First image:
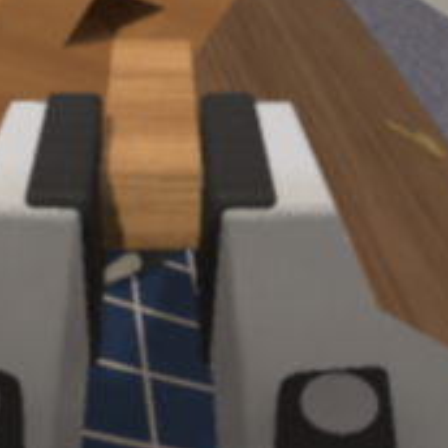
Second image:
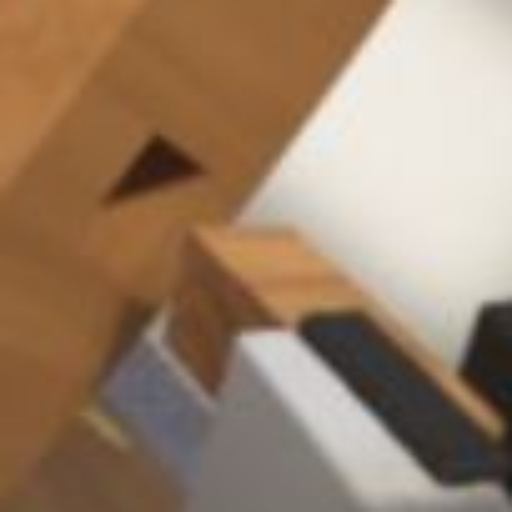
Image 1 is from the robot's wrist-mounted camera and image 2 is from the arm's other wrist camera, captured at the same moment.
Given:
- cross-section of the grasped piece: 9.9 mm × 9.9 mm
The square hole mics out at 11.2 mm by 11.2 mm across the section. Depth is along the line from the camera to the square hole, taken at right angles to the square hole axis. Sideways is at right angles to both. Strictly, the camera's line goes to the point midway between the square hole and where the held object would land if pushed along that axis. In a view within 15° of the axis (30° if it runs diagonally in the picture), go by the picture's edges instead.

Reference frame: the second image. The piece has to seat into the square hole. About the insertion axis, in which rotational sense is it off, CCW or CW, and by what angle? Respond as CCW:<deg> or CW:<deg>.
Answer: CCW:31
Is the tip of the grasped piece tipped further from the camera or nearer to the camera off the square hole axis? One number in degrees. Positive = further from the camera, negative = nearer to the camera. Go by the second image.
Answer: 22
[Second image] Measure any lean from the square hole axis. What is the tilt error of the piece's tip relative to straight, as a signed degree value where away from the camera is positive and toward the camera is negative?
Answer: +22°
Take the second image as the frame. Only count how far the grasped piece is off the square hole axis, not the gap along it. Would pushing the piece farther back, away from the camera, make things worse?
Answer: Yes
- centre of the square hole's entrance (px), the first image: [114, 28]
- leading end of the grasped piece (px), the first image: [151, 73]
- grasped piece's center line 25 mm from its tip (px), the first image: [150, 188]
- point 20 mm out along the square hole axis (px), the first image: [162, 124]
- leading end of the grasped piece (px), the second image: [227, 283]
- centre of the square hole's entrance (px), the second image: [142, 207]
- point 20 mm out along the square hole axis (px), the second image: [308, 365]
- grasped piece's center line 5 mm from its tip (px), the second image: [256, 314]
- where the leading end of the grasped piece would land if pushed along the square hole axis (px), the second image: [155, 217]
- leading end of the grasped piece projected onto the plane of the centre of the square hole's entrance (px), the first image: [130, 33]
